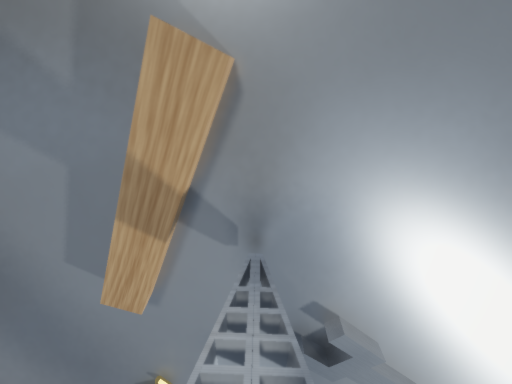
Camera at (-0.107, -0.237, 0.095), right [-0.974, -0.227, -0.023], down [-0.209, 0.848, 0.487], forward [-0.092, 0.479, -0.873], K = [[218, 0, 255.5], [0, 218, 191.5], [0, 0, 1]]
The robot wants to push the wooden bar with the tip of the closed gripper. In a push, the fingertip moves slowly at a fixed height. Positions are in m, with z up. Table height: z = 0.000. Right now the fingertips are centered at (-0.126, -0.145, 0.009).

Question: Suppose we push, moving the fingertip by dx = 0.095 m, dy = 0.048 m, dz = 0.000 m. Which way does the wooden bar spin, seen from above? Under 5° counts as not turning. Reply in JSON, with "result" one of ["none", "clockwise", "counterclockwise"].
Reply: {"result": "clockwise"}
